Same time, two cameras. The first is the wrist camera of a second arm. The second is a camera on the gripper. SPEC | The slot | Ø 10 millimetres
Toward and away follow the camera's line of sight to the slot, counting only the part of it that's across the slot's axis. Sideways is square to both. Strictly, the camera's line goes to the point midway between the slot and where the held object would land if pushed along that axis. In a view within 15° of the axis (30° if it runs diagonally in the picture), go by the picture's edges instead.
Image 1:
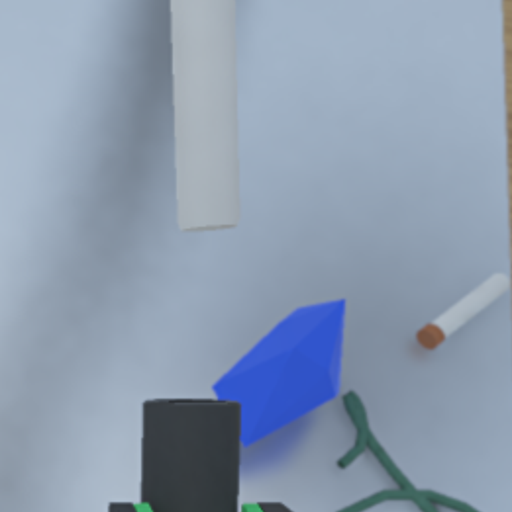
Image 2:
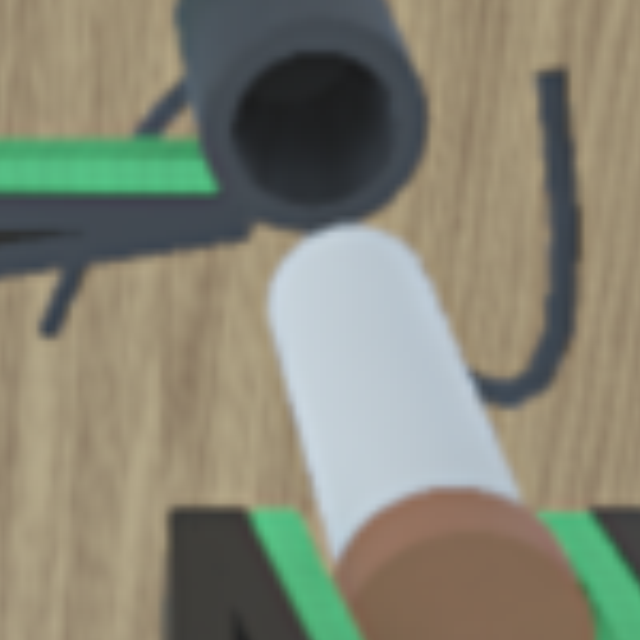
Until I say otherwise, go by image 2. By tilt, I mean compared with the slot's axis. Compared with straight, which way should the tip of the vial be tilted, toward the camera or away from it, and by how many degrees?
Toward the camera, 3°
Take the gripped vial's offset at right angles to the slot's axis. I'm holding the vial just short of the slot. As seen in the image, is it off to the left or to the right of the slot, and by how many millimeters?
To the left, 1 mm
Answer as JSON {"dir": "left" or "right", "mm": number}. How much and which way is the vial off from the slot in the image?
{"dir": "left", "mm": 1}
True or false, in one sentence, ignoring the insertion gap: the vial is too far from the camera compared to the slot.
True, it is too far from the camera.
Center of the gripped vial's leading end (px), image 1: (209,228)
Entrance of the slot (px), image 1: (191,400)
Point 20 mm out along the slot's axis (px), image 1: (195,261)
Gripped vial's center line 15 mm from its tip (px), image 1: (205,119)
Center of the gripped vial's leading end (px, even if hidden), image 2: (347,297)
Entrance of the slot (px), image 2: (314,129)
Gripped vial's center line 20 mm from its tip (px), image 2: (389,420)
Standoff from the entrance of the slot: 25 mm
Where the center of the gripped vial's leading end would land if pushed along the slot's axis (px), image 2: (304,155)
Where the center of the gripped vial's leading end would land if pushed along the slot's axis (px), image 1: (204,401)
